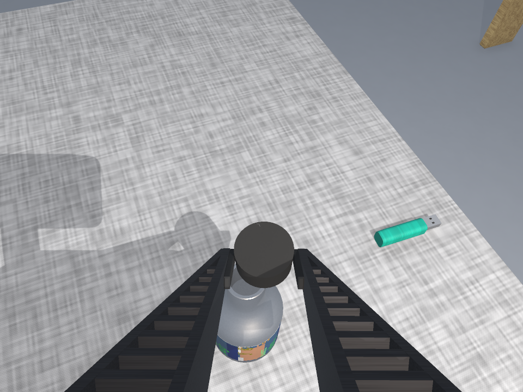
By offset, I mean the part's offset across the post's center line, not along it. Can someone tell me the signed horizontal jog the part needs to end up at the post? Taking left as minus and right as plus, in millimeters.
-7.3 mm
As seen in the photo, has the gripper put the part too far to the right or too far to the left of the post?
It has put it too far to the right.
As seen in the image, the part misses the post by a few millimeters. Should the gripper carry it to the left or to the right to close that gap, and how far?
To the left, 7.3 mm
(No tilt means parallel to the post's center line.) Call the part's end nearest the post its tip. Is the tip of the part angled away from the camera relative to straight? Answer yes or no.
yes
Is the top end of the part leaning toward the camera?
Yes
